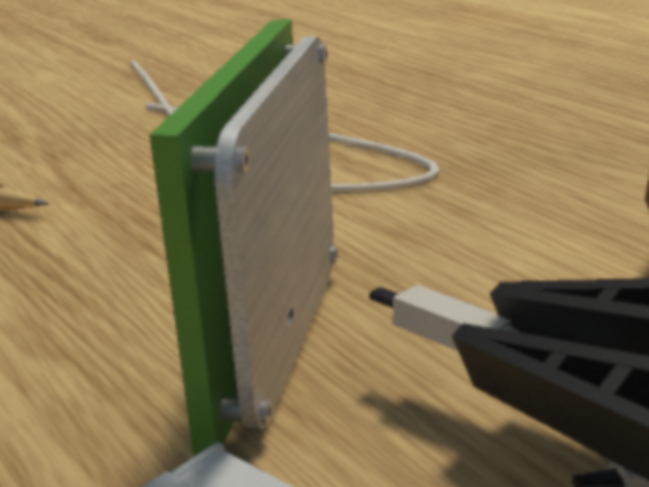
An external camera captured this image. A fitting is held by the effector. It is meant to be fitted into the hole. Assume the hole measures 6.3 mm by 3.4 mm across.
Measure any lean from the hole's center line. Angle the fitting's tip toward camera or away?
toward

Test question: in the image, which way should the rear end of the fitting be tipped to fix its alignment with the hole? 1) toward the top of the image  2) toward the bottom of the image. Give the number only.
1

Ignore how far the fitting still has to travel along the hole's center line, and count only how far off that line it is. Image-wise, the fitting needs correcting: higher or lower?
Lower

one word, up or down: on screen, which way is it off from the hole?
up
